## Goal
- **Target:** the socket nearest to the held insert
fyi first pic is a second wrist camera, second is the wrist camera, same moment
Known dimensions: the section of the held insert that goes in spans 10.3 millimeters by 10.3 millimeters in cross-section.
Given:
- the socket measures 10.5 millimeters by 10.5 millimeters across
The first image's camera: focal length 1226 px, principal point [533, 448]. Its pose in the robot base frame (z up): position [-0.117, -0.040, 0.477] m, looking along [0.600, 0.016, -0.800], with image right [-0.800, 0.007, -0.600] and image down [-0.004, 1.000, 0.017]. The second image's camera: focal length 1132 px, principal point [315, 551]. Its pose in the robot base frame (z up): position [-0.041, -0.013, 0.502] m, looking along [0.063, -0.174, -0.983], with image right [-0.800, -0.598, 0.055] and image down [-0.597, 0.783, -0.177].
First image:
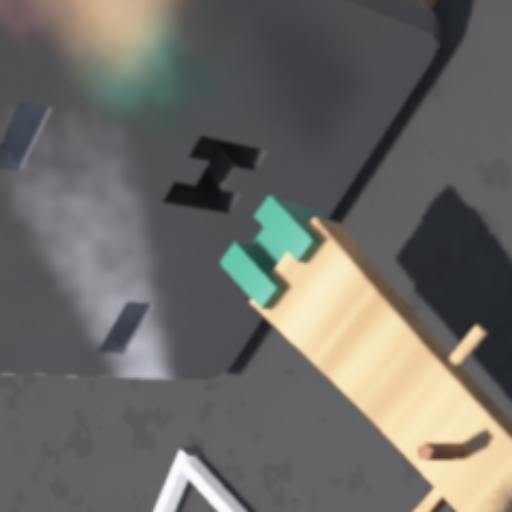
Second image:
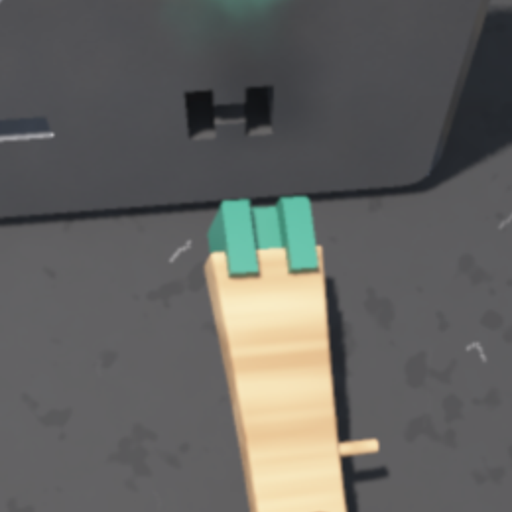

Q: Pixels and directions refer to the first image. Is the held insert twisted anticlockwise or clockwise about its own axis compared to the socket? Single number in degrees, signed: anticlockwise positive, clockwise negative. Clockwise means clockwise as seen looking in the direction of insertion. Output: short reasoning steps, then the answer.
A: Across its tip, its midline runs from [246, 265] to [293, 203]
Matched to the socket, that would run from [251, 266] to [288, 202]
So it's rolled about 10° clockwise
So: -10
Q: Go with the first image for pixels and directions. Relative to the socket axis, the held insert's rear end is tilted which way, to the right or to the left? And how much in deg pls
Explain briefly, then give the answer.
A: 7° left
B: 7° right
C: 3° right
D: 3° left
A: Tip at [269, 235]
30 mm back along its center line: [428, 405]
If it were straight, that would be at [396, 414]
The difference has a component of 32.1 px to the right
At about 8.95 px/mm, that's 32.1 / 8.95 = 3.6 mm
Its rear end leans asin(3.6 / 30) = 7° that way, so its tip points to the left
So: B
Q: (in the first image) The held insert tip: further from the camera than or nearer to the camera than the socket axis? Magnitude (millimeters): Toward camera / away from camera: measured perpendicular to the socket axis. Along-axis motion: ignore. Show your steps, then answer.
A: The first image: tip at [269, 235], socket at [215, 176]
The second image: tip at [256, 213], socket at [229, 113]
Let g be the gap along the axis, d the offset away from the first image's camera, and s the offset to the right in the first image
s ≈ 1.2 mm
In the first image it looks 9.0 mm out along the axis: 0.75 g + 0.67 d = 9.0
In the second image it looks 1.8 mm across the axis (right is positive): -0.6 d + 0.8 s = 1.8
Solving: g = 13.3 mm, d = -1.4 mm
So: nearer, 1.4 mm
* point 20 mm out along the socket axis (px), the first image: [291, 284]
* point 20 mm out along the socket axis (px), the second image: [246, 268]
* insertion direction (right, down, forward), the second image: [-0.11, -0.98, 0.17]
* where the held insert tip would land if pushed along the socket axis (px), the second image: [245, 110]
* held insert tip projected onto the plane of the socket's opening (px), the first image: [219, 164]
